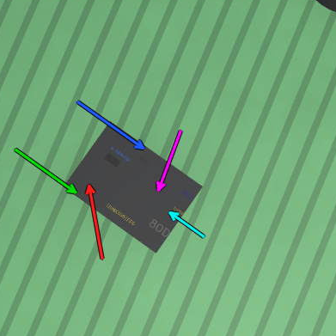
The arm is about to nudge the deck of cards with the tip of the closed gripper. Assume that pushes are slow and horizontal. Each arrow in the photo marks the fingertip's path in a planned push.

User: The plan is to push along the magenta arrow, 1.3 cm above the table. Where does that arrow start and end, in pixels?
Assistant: From (180, 131) to (158, 189)

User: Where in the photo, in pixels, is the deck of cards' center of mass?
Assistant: (133, 186)

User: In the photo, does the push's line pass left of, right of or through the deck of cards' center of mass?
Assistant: Right of it

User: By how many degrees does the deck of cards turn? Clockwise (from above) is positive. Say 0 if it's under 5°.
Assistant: 29
